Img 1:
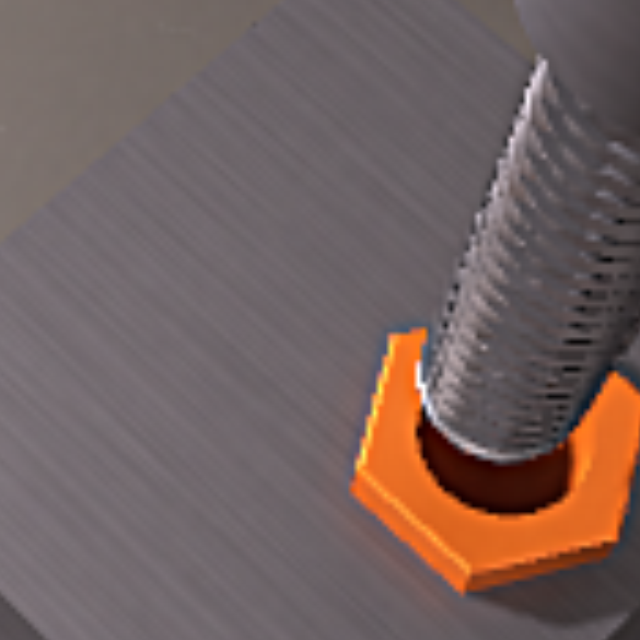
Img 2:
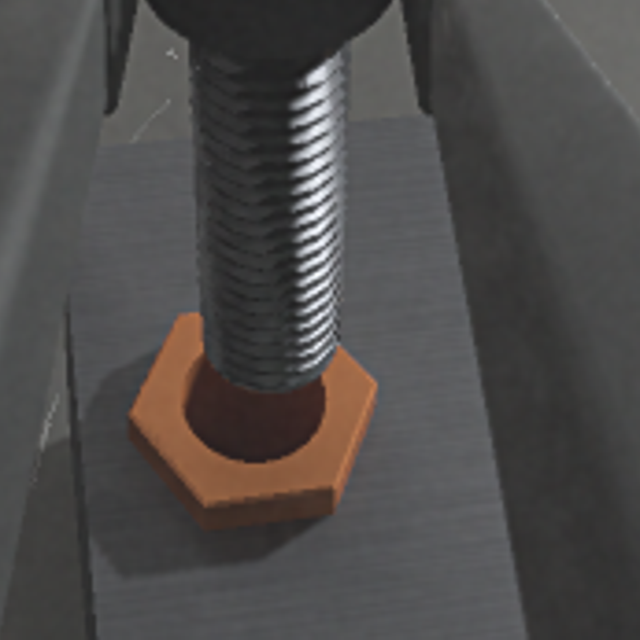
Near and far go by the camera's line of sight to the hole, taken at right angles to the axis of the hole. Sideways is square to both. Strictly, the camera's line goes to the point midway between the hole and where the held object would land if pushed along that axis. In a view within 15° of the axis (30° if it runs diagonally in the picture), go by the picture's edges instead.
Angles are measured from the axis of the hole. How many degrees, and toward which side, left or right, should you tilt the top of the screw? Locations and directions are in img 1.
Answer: 2 degrees, left

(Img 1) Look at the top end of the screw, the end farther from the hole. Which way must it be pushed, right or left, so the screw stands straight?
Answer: Left

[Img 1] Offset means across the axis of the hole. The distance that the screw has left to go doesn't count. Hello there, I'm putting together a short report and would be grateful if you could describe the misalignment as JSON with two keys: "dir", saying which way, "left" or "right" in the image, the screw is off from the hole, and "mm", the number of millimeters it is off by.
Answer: {"dir": "left", "mm": 2.1}
